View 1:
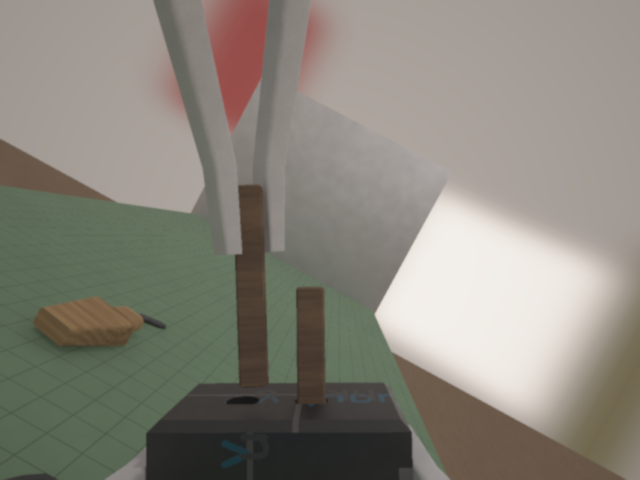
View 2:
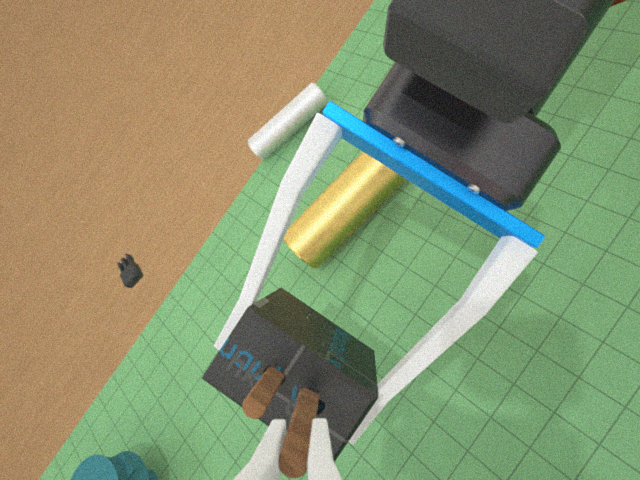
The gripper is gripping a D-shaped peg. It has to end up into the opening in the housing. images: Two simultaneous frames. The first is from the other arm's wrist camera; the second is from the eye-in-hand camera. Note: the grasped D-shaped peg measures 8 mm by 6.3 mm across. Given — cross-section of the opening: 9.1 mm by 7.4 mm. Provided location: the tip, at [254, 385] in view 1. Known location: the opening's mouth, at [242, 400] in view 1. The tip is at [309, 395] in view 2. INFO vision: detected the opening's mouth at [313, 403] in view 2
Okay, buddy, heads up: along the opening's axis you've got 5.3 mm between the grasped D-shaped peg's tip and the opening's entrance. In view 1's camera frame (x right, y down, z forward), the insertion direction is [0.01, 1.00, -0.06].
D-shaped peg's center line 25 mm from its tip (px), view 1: [251, 293]
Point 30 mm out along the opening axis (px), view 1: [242, 292]
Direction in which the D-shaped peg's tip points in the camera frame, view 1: [0.03, 1.00, 0.02]
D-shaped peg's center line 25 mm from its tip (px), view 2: [303, 420]
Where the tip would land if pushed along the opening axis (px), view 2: [310, 390]
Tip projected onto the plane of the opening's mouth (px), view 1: [254, 405]

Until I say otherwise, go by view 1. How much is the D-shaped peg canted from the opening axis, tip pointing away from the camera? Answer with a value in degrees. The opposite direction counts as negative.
4

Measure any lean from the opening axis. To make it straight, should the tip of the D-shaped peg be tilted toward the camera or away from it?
The tip should be tilted 4° toward the camera.

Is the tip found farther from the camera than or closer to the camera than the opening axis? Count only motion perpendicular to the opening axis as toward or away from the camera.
Closer

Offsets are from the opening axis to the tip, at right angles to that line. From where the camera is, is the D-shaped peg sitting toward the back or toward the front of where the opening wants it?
front

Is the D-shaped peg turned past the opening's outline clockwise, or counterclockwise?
counterclockwise

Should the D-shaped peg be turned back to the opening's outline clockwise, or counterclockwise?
clockwise

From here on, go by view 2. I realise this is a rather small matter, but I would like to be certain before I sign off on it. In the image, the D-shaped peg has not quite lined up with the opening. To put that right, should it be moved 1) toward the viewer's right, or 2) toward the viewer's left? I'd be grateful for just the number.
1

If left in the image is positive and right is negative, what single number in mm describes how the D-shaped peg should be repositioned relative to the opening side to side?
-2.7 mm
